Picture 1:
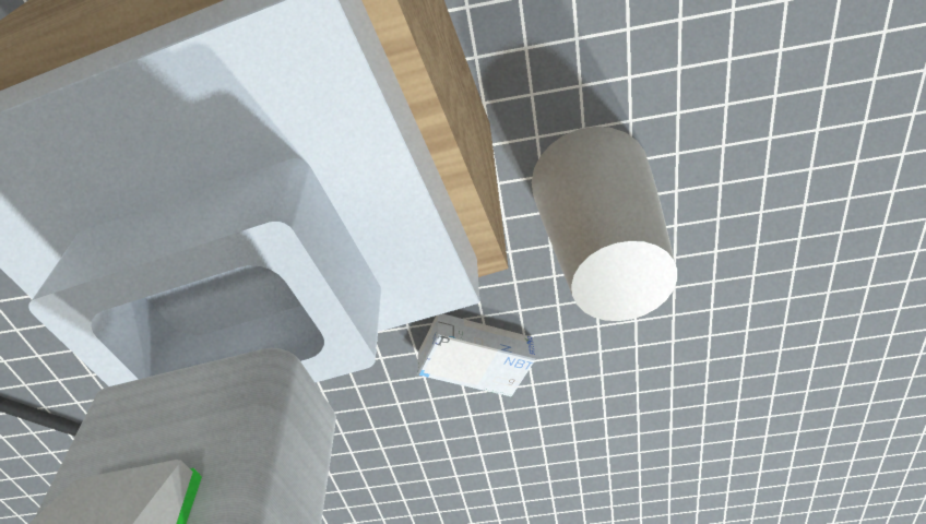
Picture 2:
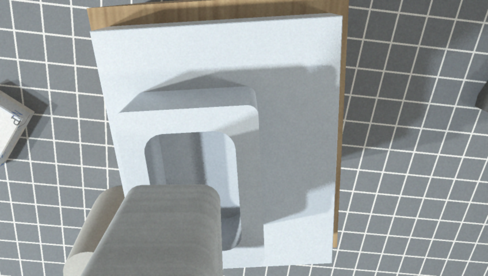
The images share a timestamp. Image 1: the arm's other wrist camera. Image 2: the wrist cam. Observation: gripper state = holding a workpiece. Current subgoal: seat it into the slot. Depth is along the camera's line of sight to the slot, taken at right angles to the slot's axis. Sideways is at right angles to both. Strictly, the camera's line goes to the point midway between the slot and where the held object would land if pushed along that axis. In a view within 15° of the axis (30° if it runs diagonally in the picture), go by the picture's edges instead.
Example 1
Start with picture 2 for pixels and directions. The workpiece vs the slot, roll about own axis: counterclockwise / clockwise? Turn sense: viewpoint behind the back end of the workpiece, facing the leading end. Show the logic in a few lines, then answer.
Across its leading end, its midline runs from [133, 249] to [222, 248]
Matched to the slot, that would run from [133, 251] to [221, 246]
So it's rolled about 3° clockwise
Answer: clockwise
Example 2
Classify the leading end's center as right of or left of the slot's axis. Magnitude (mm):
left, 1.3 mm
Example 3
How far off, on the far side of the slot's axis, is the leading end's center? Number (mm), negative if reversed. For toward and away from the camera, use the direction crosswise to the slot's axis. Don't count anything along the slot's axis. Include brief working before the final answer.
Picture 2: leading end at [177, 249], slot at [195, 196]
Picture 1: leading end at [218, 409], slot at [209, 335]
Let g be the gap along the axis, d the offset away from picture 2's camera, and s the offset to the right in picture 2
s ≈ -1.3 mm
In picture 2 it looks 13.3 mm out along the axis: 0.53 g + 0.85 d + 0.01 s = 13.3
In picture 1 it looks 11.3 mm out along the axis: 0.74 g - 0.32 d - 0.59 s = 11.3
Solving: g = 16.5 mm, d = 5.3 mm
Answer: 5.3
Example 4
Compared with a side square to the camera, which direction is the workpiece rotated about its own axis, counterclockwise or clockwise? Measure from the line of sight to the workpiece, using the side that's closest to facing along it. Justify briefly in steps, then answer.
Across its leading end, its midline runs from [133, 249] to [222, 248]
Square to the camera, that would run from [133, 239] to [220, 258]
So it's rolled about 15° counterclockwise
Answer: counterclockwise
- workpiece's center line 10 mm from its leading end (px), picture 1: [202, 460]
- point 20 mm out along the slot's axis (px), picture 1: [177, 423]
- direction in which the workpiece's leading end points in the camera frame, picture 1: [-0.03, -0.63, 0.78]
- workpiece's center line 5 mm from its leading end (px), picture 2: [174, 263]
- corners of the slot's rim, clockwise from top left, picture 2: [141, 135], [234, 129], [242, 249], [162, 254]
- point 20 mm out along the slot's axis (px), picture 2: [185, 242]
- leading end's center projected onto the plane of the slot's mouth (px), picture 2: [187, 211]
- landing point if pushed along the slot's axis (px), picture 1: [240, 339]
